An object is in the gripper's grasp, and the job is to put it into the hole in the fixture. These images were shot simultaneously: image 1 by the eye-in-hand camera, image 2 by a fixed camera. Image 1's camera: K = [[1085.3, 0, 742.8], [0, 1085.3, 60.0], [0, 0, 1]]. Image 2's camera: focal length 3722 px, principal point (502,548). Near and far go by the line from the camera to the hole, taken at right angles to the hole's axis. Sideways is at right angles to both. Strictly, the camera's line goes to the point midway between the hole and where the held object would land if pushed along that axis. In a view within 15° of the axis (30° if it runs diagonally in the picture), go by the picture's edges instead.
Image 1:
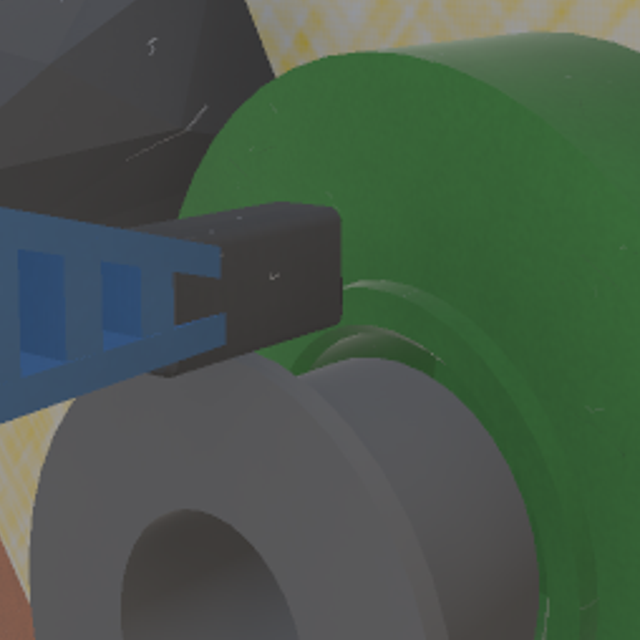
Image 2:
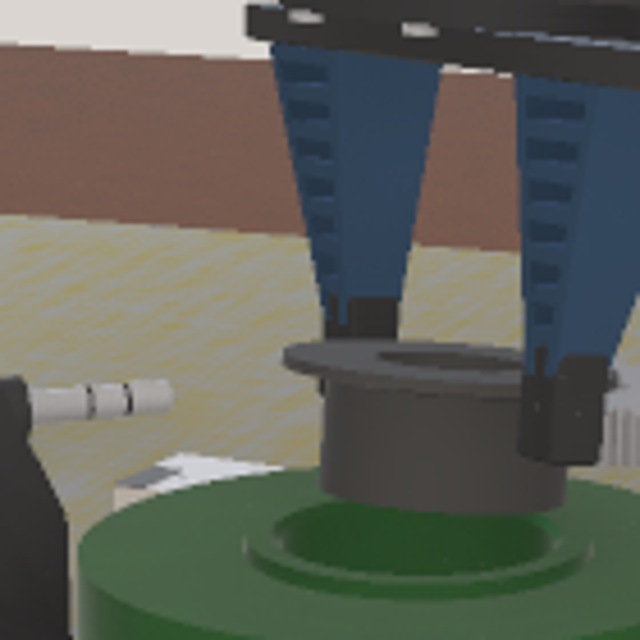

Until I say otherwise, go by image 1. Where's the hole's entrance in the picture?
(395,527)

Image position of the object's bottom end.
(388,544)

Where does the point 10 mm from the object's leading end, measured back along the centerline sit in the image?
(306,591)

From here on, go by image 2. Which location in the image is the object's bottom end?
(442,493)

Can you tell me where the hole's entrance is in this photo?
(417,533)

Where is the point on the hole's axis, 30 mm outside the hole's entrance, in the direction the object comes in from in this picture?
(419,337)

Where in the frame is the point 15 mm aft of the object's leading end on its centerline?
(448,394)

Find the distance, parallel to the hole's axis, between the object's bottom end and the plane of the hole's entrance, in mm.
5.0 mm

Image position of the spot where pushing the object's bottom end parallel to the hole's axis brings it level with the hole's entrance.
(441,525)

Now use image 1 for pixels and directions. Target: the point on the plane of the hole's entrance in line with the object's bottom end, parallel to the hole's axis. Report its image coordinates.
(428,521)

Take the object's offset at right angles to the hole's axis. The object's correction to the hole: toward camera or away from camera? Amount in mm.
Away from camera, 5.7 mm.

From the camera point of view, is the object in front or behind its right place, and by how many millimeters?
In front, 5.7 mm

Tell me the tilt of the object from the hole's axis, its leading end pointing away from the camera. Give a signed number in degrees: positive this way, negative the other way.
8

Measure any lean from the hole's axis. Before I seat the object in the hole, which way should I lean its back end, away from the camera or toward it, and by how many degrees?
Away from the camera, by 8 degrees.
